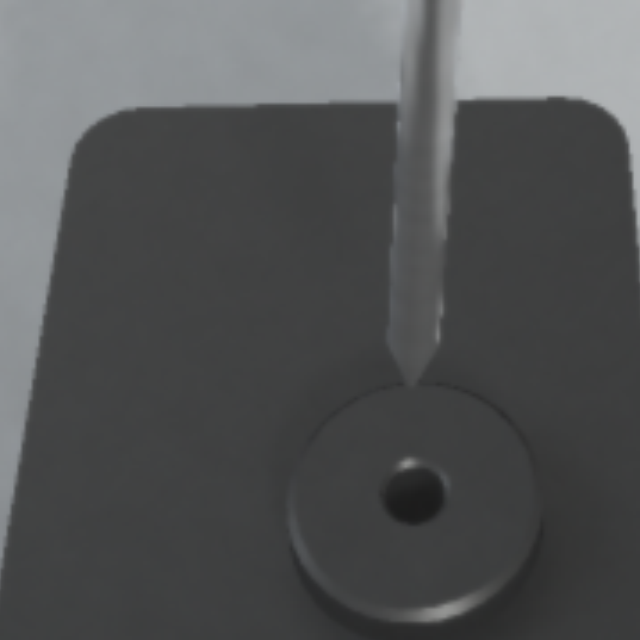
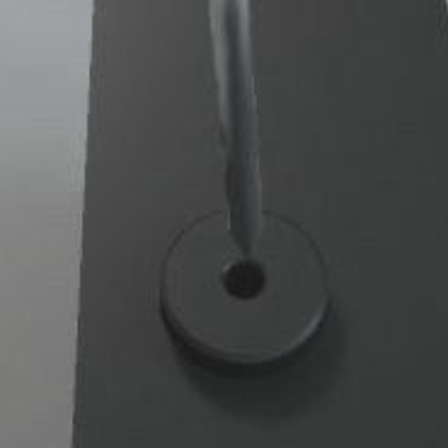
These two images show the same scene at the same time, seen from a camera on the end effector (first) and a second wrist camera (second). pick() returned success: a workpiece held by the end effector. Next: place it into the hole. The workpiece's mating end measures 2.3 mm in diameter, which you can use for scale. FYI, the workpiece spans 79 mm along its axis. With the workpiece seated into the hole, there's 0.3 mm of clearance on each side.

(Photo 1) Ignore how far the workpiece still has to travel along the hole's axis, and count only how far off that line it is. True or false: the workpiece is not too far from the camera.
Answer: False

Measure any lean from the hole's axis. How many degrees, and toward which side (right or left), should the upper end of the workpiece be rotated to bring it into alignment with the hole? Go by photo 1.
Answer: 3° to the left

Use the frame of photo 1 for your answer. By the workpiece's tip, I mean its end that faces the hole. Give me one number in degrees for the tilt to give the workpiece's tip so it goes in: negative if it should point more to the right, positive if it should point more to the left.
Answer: -3°

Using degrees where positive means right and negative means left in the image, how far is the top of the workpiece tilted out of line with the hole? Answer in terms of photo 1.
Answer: 3°
